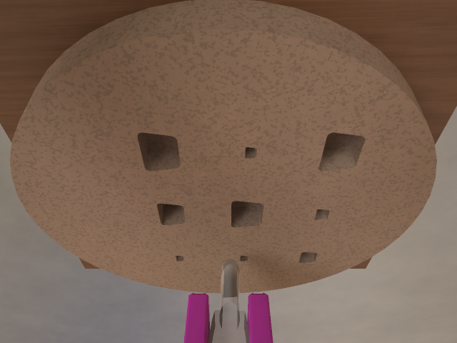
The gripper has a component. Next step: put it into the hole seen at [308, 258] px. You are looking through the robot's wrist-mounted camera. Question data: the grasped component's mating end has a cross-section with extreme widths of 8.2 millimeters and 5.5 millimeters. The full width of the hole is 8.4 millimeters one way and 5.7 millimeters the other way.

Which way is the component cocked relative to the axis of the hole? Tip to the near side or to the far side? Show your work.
Tip at [230, 262]
20 mm back along its center line: [229, 317]
If it were straight, that would be at [231, 322]
The difference has a component of 4.2 px to the near side
At about 1.29 px/mm, that's 4.2 / 1.29 = 3.3 mm
Its back end leans asin(3.3 / 20) = 9° that way, so its tip points to the far side
Final answer: Far side
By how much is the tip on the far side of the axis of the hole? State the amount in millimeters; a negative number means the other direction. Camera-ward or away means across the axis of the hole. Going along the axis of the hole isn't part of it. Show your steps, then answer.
Tip at [230, 262], hole at [308, 258]
Gap along the axis ≈ 6.7 mm
Pushed straight in, it lands at [230, 244]
Its miss has a component of 18.6 px to the near side
Scale that way ≈ 1.41 px/mm
Offset = 18.6 / 1.41 = 13.2 mm
Final answer: -13.2
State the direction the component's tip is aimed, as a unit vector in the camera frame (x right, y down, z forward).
[0.02, -0.65, 0.76]
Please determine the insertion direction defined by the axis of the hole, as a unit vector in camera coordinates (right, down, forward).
[0.00, -0.76, 0.65]
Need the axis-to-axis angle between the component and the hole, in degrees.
9°
